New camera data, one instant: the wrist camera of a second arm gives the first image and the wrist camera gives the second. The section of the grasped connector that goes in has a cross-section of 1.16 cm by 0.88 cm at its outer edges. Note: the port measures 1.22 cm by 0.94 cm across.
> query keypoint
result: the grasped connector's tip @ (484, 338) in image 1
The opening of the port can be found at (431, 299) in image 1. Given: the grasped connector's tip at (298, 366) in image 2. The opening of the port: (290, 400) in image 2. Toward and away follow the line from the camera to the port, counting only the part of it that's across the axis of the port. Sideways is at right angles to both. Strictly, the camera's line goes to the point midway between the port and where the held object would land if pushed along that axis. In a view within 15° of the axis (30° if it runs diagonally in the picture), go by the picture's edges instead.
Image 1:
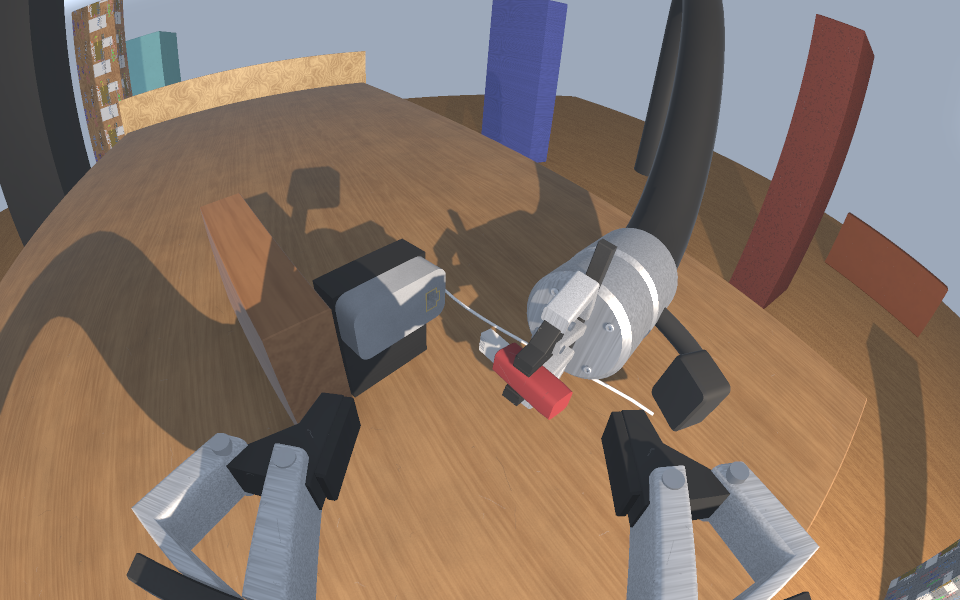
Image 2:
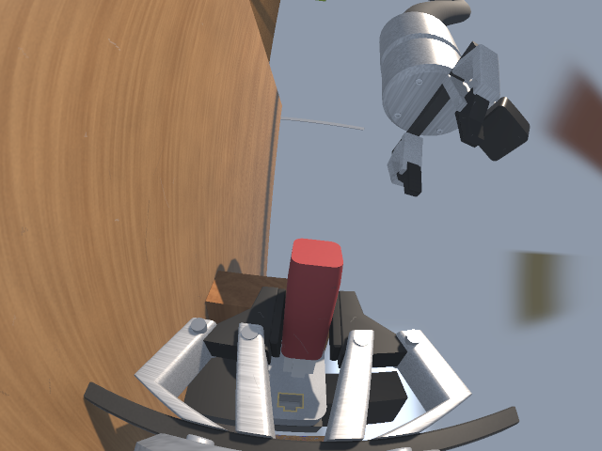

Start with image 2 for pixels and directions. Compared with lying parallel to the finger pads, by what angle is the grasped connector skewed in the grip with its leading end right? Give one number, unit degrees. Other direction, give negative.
-4
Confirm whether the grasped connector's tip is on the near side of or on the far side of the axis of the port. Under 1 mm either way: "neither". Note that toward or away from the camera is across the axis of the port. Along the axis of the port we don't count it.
far side
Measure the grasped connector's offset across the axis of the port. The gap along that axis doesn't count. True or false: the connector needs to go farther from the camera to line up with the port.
False
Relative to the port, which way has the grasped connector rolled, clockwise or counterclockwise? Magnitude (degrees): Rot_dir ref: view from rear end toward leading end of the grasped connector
clockwise, 3°
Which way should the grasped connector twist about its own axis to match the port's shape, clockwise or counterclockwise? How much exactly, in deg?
counterclockwise, 3°
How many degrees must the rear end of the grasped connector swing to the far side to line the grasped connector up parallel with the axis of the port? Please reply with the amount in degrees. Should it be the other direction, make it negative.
-9
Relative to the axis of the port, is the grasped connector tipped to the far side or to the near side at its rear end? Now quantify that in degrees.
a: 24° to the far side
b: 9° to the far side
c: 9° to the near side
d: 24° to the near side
b
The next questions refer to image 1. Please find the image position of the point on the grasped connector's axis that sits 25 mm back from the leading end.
(517, 368)
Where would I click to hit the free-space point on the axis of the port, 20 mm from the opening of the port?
(456, 316)
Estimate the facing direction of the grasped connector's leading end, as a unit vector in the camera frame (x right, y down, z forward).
[-0.63, -0.52, 0.57]
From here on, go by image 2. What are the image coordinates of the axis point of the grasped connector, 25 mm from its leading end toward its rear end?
(305, 325)
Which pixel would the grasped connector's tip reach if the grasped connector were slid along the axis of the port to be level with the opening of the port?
(291, 397)
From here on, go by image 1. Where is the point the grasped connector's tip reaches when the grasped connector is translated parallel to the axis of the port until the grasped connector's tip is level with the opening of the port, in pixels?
(428, 301)
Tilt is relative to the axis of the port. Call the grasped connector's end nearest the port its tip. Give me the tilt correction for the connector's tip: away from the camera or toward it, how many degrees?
Toward the camera, 6°
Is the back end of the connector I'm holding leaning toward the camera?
Yes.
